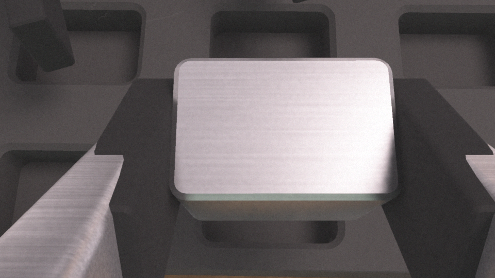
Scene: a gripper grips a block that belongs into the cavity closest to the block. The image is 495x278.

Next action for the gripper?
It's lined up and straight, so guide it straight in.
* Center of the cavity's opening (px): [269, 195]
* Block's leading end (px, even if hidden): [275, 164]
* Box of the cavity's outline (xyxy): [200, 150, 339, 243]
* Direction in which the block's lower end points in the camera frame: [0.00, 0.28, 0.96]
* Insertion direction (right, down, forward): [0.01, 0.31, 0.95]
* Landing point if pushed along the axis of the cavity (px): [269, 195]
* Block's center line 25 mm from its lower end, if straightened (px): [282, 124]
